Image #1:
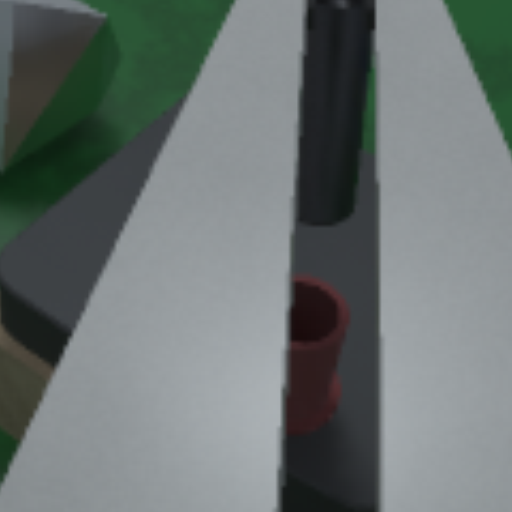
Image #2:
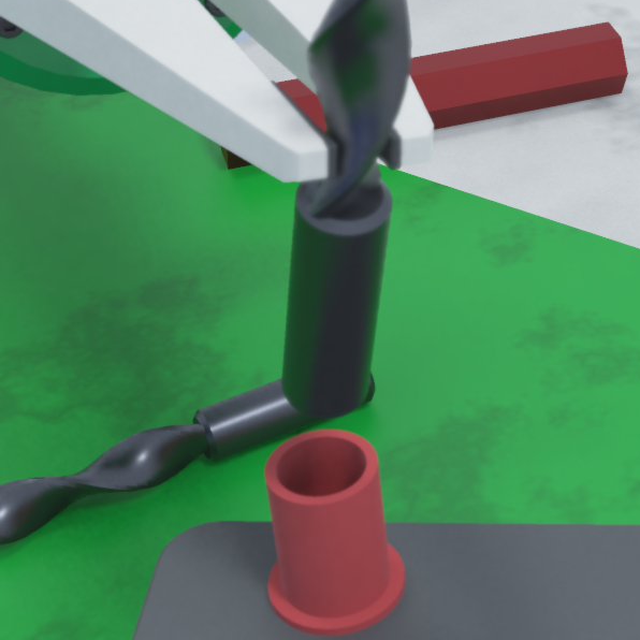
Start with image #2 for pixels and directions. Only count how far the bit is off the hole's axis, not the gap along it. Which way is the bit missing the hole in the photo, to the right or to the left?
It's missing it to the right.

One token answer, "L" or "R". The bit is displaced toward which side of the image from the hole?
R

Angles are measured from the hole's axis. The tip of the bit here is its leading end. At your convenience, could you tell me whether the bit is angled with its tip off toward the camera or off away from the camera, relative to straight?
Away

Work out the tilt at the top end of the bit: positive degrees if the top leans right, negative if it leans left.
+8°

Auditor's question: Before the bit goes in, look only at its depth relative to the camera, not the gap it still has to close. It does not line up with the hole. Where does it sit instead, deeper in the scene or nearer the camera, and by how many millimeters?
Nearer the camera, 6 mm

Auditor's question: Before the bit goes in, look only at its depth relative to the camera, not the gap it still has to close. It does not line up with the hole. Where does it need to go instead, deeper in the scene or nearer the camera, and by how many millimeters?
Deeper in the scene, 6 mm
